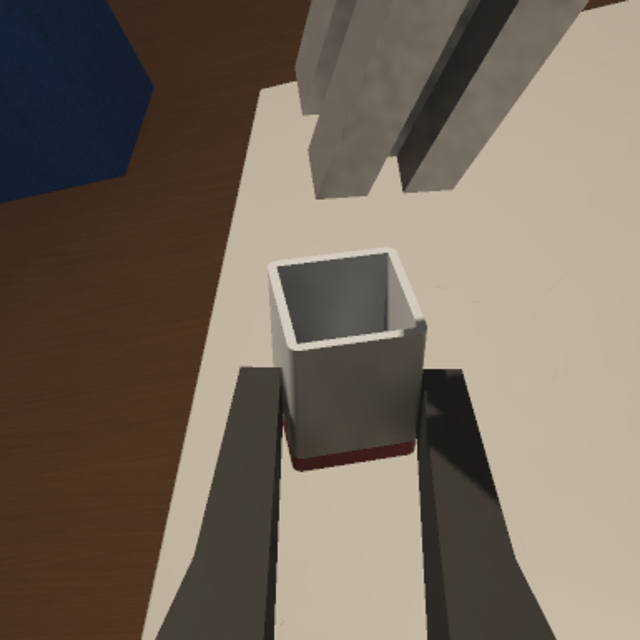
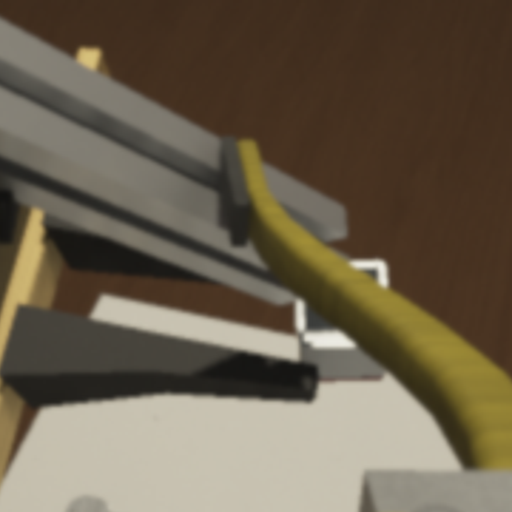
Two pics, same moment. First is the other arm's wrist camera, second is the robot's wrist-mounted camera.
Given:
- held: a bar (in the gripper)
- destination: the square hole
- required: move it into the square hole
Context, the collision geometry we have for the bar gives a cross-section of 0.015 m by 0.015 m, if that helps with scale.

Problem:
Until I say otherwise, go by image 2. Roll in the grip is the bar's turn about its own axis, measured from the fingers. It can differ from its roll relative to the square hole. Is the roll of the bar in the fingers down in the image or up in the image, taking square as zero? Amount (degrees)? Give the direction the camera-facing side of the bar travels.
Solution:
1° up
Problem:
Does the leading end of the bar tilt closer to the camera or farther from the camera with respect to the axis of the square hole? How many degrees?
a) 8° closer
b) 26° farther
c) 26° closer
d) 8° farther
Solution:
d
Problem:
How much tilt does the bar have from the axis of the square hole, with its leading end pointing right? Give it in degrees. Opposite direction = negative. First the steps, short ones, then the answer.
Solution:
Leading end at (311, 256)
50 mm back along its center line: (125, 169)
If it were straight, that would be at (311, 112)
The difference has a component of 187.2 px left
At about 7.03 px/mm, that's 187.2 / 7.03 = 26.6 mm
Its tail end leans asin(26.6 / 50) = 32° that way, so its leading end points right
=> +32
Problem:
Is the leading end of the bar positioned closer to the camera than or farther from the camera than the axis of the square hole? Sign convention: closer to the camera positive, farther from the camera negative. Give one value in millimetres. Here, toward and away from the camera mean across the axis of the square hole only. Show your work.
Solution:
Image 2: leading end at (311, 256), square hole at (342, 303)
Image 1: leading end at (374, 128), square hole at (344, 295)
Let g be the gap along the axis, d the offset away from image 2's camera, and s the offset to the right in image 2
s ≈ -6.1 mm
In image 2 it looks 7.9 mm out along the axis: 0.35 g + 0.93 d + 0.04 s = 7.9
In image 1 it looks 17.7 mm out along the axis: 0.76 g - 0.08 d + 0.64 s = 17.7
Solving: g = 28.2 mm, d = -1.9 mm
=> +1.9
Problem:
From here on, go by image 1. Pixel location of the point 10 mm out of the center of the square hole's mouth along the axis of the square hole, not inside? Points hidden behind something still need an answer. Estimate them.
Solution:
(345, 234)
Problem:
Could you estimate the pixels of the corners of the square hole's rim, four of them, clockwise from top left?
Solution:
(276, 266), (388, 252), (417, 327), (297, 344)
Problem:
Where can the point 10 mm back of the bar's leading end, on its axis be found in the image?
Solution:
(396, 79)
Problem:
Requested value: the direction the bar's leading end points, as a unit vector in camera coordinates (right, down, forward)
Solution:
[-0.19, 0.20, 0.96]
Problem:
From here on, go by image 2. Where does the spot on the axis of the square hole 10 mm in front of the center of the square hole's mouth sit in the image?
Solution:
(343, 285)
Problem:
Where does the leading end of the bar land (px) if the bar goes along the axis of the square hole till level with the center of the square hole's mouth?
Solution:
(311, 311)
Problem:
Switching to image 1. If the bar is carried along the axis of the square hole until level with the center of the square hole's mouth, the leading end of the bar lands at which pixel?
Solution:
(366, 325)
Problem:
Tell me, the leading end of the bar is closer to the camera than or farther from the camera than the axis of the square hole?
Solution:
Closer
